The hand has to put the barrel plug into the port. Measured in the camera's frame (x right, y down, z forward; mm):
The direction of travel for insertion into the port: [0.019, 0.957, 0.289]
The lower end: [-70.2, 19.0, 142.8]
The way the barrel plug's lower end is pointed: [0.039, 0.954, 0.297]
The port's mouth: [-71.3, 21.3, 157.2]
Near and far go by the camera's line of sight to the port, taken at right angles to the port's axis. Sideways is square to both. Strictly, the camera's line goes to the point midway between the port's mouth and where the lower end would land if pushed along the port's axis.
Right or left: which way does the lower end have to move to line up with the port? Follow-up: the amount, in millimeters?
5 mm right
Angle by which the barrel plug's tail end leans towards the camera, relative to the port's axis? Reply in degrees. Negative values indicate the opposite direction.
0
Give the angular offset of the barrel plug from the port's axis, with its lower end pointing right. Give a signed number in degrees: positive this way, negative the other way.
1
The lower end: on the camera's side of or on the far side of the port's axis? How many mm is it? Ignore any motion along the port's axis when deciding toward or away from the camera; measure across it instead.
12 mm to the camera's side
